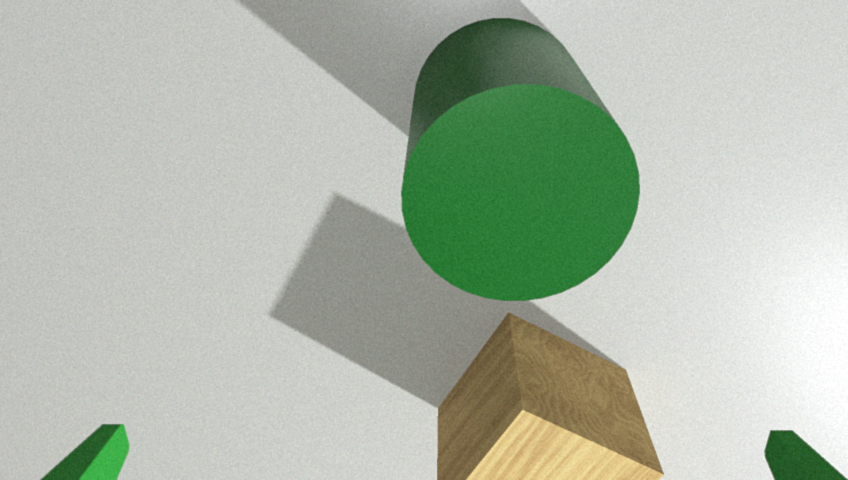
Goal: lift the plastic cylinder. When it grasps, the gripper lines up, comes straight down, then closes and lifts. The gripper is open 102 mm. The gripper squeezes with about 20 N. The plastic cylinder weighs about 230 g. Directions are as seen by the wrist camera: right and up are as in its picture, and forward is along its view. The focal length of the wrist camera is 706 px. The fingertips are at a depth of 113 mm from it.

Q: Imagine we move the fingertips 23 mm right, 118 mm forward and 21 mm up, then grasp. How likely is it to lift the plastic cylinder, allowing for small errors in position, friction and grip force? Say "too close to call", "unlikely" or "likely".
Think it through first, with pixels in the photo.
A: Open fingertips: (346, 271) and (660, 272)
Their height above the table: 54 mm
Way in: clear.
Between the pads: nothing. They close 6 mm to the side of it.
Answer: unlikely
